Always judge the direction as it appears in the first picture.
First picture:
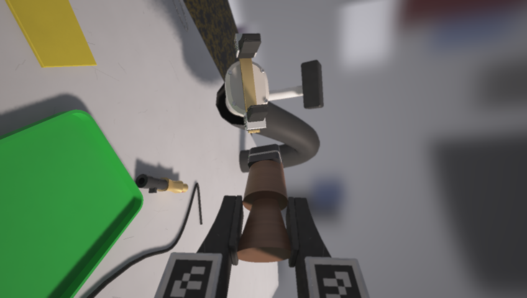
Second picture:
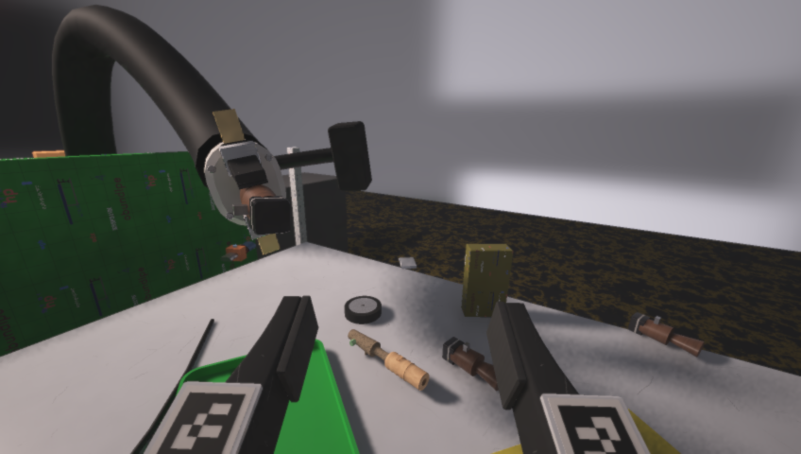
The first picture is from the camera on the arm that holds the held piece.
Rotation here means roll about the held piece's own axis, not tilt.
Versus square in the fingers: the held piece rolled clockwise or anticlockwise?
anticlockwise

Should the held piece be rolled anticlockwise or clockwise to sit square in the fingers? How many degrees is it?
15° clockwise

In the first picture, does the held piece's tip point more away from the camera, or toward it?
away
